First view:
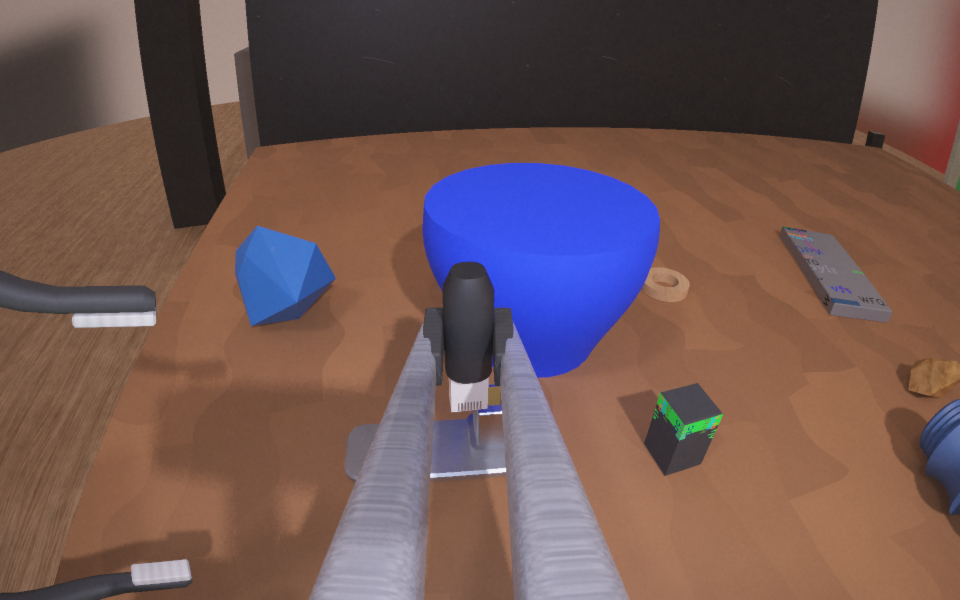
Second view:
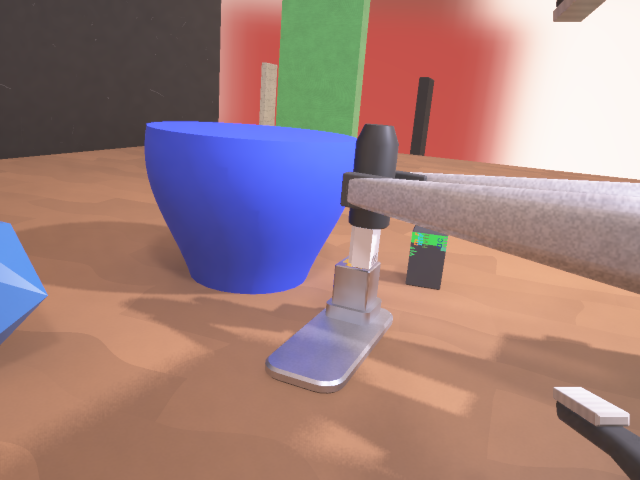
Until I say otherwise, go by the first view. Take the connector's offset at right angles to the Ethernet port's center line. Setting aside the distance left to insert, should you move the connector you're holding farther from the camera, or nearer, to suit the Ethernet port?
Farther
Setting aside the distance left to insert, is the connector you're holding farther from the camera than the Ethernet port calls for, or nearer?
Nearer
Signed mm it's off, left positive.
9.5 mm
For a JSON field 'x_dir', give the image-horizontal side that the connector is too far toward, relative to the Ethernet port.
left
